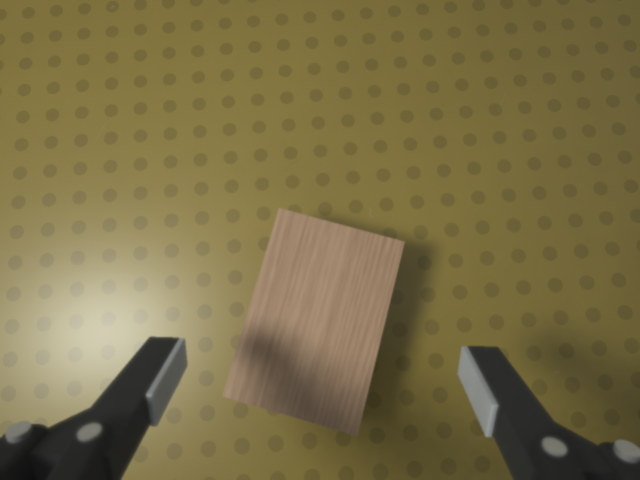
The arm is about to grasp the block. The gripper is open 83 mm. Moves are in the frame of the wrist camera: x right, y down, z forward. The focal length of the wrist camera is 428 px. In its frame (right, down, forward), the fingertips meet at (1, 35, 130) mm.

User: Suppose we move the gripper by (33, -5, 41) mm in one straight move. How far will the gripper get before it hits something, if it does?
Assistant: About 41 mm

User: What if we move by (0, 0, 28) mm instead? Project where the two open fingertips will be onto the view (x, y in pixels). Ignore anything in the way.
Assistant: (210, 331) and (434, 338)

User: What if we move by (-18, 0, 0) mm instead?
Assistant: (127, 353) and (399, 361)
